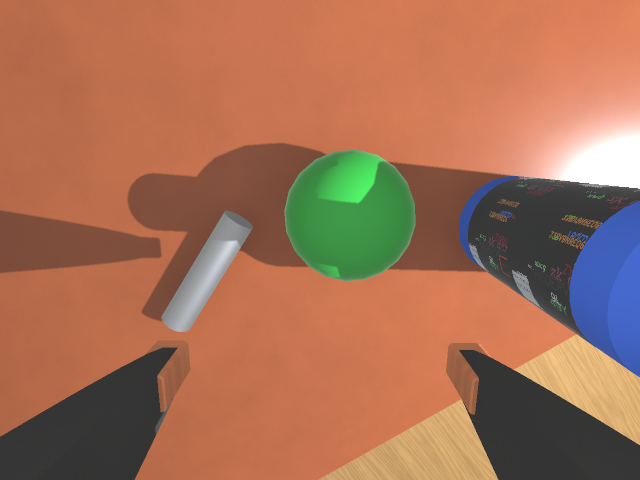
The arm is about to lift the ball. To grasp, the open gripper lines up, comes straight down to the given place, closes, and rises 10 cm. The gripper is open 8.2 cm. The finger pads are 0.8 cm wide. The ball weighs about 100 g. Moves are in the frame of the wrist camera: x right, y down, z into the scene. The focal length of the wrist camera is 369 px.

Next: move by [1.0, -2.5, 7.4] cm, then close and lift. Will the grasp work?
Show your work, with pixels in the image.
Open fingertips: [258, 262] and [415, 263]
Their height above the table: 4.5 cm
Way in: clear.
The fingers overlap it by 1.8 cm from their tips.
They meet a corner or a slope.
That's too steep for friction to hold.
Answer: No.

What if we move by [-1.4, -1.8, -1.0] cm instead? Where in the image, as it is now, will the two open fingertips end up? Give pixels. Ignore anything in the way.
[130, 306] and [409, 309]

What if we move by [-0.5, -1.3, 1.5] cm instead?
[191, 306] and [419, 308]

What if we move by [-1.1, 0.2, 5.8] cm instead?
[209, 322] and [381, 324]

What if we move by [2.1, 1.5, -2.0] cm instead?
[242, 438] and [551, 440]

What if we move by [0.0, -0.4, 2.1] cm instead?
[209, 328] and [427, 330]

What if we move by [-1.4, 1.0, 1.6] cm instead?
[168, 369] and [394, 371]

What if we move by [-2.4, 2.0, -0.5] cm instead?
[103, 428] and [372, 430]
